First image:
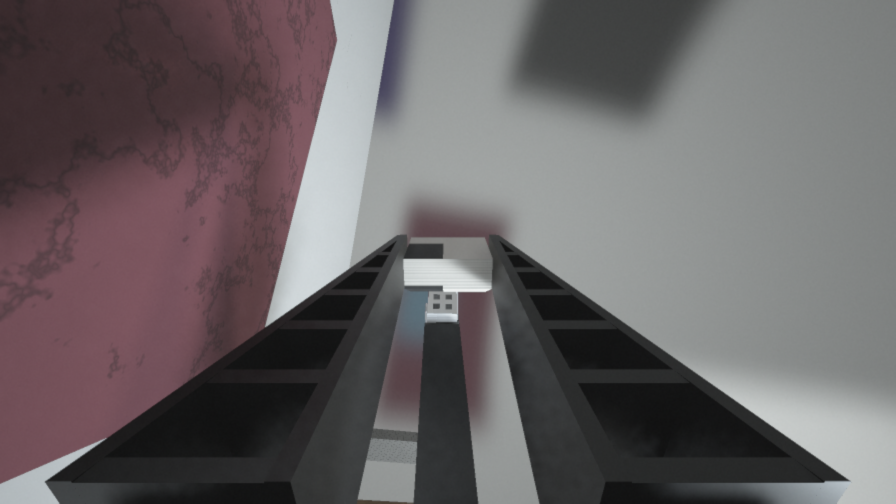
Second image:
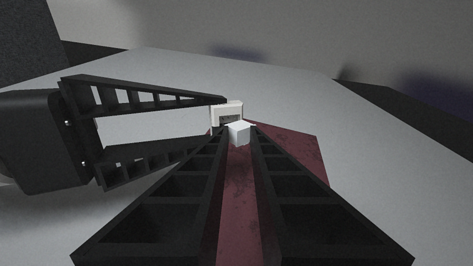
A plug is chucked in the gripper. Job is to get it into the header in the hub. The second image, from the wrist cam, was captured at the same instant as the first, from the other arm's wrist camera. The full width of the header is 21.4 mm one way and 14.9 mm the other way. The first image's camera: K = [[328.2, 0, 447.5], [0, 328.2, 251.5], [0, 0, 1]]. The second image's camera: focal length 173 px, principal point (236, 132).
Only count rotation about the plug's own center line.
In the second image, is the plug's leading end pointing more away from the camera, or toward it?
away

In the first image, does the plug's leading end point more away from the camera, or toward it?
toward

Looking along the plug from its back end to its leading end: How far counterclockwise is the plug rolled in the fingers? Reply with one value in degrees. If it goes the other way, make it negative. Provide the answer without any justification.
-2
